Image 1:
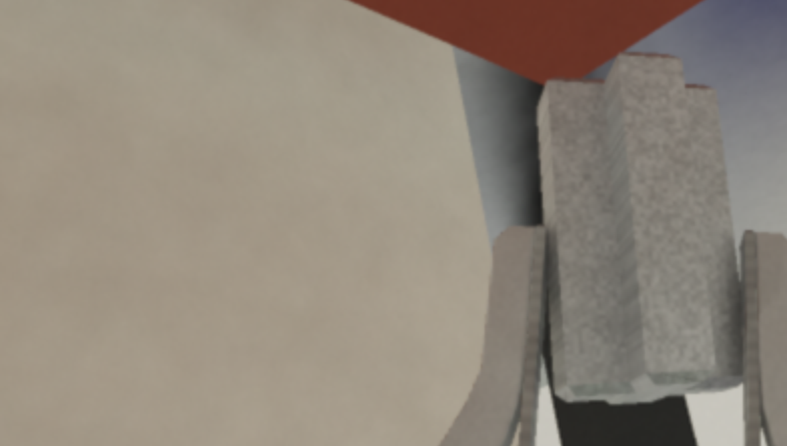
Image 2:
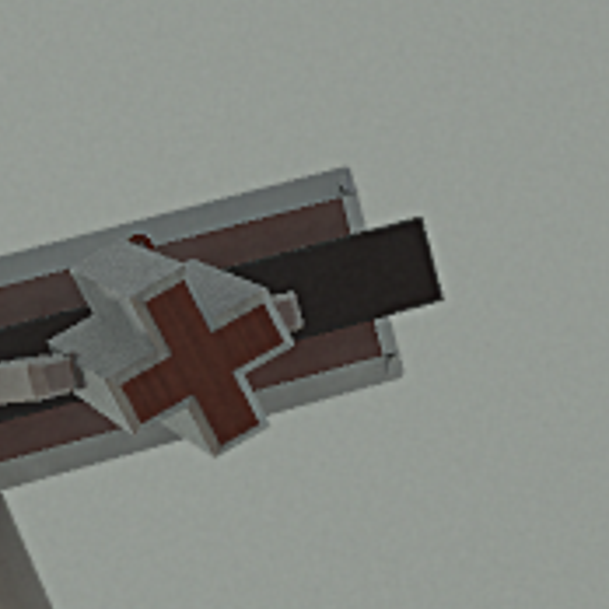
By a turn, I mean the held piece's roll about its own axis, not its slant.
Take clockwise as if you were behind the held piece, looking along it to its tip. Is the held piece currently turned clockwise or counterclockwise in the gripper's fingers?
clockwise
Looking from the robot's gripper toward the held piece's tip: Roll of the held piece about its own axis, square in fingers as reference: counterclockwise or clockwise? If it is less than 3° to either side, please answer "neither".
clockwise
